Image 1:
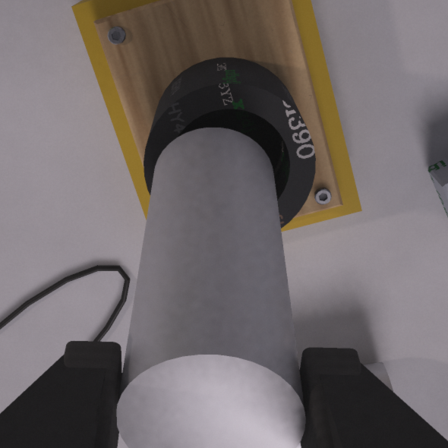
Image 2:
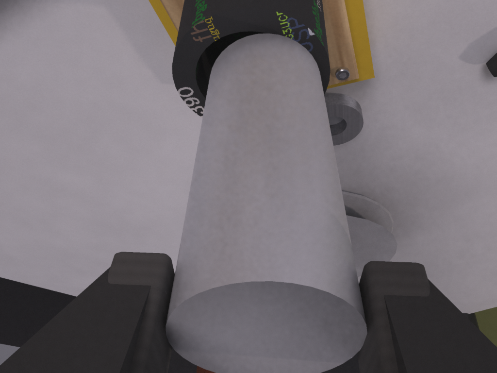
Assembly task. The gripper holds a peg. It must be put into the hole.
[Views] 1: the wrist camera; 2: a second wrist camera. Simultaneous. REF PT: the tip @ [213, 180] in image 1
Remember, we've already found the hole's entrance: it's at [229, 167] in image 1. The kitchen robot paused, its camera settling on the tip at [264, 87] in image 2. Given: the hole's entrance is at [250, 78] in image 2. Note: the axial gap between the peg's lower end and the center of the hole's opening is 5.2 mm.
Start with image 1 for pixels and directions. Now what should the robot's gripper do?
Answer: Swing the peg's rear end 11° nearer to the camera, pivoting on its tip. Move the peg 4 mm to the right and 1 mm nearer to the camera. Then push it straight in.
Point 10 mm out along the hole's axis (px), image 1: [230, 181]
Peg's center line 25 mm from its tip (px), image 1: [212, 241]
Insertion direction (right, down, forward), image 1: [0.03, -0.32, 0.95]
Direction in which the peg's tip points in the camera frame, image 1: [0.05, -0.50, 0.86]
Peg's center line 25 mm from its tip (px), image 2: [265, 144]
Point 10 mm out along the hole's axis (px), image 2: [249, 104]
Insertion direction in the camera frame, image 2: [0.03, -0.82, 0.57]
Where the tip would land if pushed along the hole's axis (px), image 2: [265, 74]
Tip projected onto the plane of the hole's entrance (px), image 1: [213, 173]
